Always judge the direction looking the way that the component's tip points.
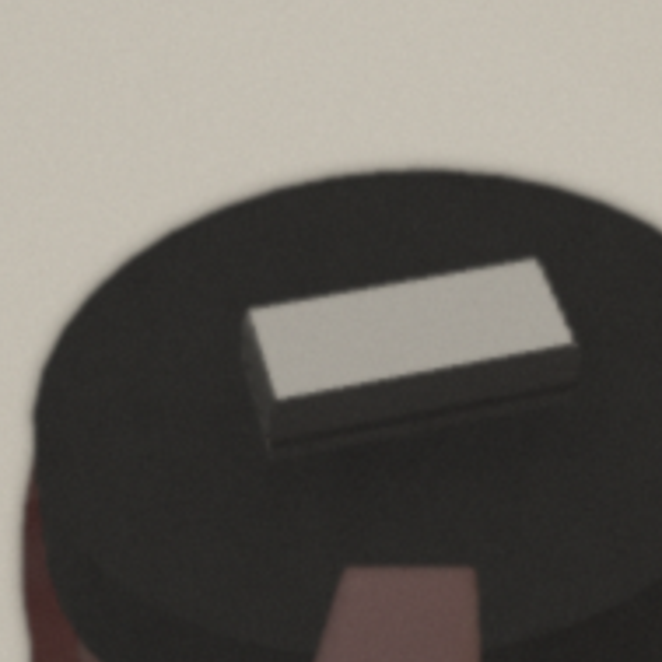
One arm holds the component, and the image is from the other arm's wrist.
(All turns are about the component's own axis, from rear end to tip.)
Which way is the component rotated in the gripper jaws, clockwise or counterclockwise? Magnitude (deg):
Clockwise, 16°
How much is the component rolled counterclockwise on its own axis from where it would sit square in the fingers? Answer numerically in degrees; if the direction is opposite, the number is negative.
-16
